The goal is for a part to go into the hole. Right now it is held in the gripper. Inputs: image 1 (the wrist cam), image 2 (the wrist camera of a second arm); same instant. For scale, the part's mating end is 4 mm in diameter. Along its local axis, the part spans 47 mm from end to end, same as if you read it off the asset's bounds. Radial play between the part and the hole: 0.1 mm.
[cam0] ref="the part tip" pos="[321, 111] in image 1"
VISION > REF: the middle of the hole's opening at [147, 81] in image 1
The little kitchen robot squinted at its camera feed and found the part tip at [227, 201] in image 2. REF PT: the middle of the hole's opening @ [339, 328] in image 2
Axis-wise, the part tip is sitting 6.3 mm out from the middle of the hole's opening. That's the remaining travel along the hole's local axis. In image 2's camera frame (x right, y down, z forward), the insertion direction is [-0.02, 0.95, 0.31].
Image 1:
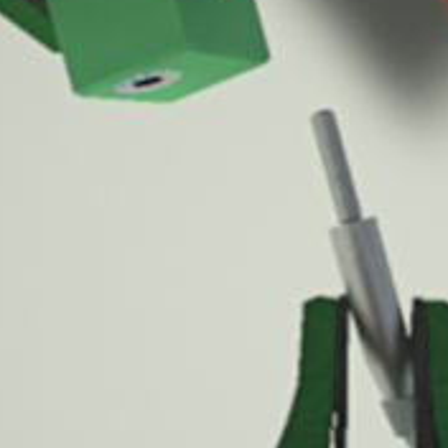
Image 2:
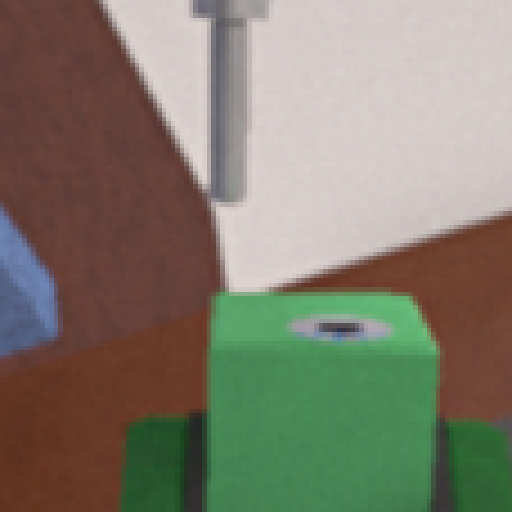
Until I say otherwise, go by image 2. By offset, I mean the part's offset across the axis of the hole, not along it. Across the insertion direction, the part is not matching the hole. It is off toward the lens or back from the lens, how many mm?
Back from the lens, 28.0 mm.
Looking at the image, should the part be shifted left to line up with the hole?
No
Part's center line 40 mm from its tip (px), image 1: [389, 357]
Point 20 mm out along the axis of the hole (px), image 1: [189, 227]
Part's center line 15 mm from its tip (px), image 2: [229, 49]
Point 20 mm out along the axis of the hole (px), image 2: [349, 90]
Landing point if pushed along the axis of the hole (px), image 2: [226, 263]
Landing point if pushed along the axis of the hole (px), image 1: [310, 72]
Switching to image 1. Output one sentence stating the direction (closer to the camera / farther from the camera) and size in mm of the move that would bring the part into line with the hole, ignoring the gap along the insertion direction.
Move it 19.7 mm closer to the camera.
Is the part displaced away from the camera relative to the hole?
Yes
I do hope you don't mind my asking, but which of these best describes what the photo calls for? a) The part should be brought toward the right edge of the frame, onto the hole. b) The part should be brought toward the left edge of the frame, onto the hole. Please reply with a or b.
b
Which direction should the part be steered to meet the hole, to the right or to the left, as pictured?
It should be steered to the left.
